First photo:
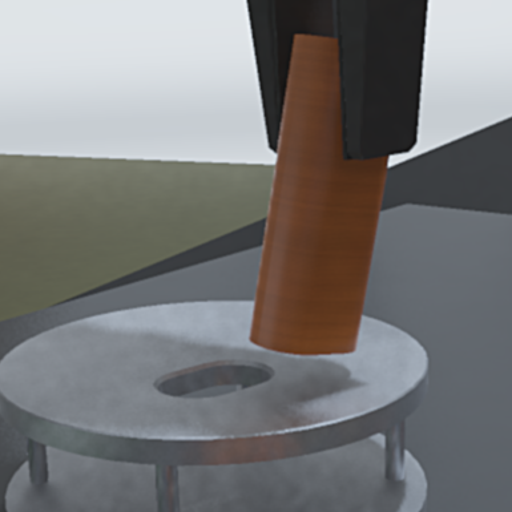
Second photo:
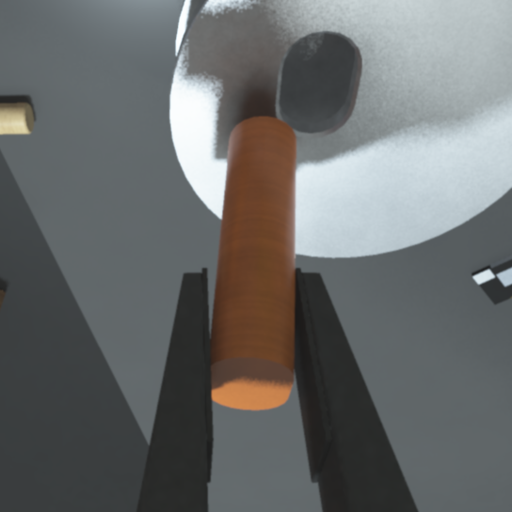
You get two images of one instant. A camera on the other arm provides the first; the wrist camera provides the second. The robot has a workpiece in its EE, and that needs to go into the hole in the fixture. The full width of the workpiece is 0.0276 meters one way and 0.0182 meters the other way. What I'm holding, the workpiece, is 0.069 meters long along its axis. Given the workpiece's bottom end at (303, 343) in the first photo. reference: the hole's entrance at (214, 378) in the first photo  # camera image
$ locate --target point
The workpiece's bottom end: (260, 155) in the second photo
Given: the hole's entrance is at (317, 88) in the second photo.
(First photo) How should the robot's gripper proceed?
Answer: Swing the workpiece's tail end 10 deg to the left and 4 deg toward the viewer, pivoting on its tip. Move the workpiece 21.1 mm to the left and 1.3 mm away from the viewer. Then push it straight in.

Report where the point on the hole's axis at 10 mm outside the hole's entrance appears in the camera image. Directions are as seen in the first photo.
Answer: (212, 338)

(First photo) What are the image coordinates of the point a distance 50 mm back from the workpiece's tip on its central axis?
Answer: (337, 130)

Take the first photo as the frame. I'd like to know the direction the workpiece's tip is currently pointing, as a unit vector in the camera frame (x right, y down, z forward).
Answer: [-0.13, 0.97, 0.21]

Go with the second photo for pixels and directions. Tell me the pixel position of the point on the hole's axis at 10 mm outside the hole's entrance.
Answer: (321, 108)

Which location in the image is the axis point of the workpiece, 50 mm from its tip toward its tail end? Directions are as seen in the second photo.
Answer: (252, 308)

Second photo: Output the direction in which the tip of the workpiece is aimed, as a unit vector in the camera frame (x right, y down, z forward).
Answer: [0.11, -0.84, 0.54]

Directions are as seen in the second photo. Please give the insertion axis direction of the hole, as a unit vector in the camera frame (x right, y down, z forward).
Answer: [0.05, -0.73, 0.68]

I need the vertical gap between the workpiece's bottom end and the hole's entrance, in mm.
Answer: 8.4 mm

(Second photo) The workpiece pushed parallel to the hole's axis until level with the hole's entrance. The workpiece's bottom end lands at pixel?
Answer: (259, 138)

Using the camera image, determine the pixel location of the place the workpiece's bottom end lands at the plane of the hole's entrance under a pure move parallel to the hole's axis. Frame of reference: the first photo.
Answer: (303, 377)

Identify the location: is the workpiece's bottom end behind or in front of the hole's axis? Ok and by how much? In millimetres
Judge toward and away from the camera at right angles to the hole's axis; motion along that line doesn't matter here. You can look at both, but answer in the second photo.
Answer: Behind, 12.2 mm

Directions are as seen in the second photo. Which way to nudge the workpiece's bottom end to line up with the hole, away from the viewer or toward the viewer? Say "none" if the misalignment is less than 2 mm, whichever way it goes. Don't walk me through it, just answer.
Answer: Toward
